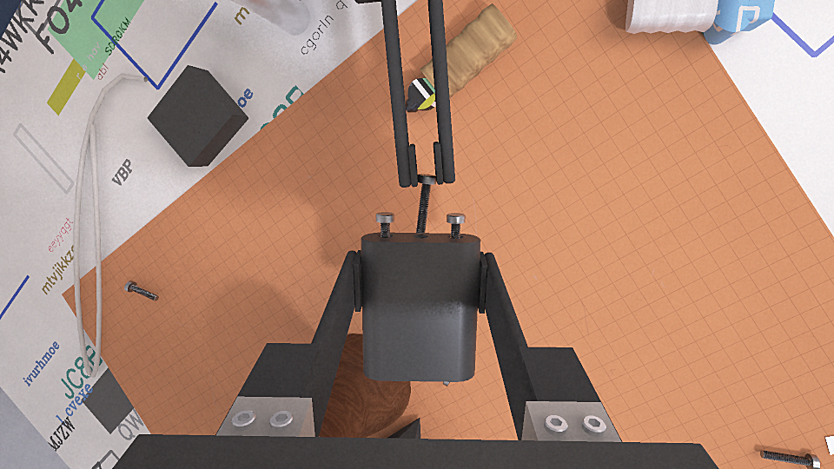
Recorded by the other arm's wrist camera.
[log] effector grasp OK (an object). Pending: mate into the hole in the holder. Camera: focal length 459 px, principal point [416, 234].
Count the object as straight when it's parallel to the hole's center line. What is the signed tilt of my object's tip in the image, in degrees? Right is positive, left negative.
-6°

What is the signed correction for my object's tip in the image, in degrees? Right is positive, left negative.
6°

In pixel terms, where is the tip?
[420, 232]

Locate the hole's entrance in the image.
[420, 236]

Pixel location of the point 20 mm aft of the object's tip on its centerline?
[426, 183]

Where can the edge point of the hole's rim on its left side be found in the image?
[414, 236]

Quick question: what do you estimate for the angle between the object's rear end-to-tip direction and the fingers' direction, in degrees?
12°

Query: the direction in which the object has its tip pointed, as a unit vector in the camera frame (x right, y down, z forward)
[-0.12, 0.97, 0.23]

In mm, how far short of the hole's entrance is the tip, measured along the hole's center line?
1.4 mm

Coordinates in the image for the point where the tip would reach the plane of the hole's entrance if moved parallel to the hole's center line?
[420, 236]
